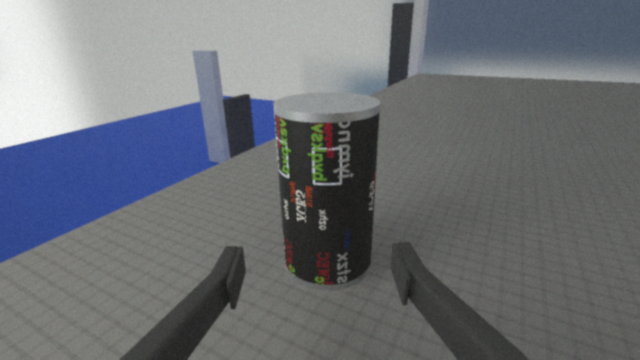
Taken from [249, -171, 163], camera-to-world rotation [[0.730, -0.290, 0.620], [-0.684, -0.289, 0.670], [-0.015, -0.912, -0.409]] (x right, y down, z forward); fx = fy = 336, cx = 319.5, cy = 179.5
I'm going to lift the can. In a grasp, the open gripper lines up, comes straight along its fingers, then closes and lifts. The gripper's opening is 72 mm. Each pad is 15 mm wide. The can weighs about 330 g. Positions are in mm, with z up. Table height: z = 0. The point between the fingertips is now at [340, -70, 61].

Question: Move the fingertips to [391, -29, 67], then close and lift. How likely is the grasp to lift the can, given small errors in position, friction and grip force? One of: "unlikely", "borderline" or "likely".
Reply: borderline
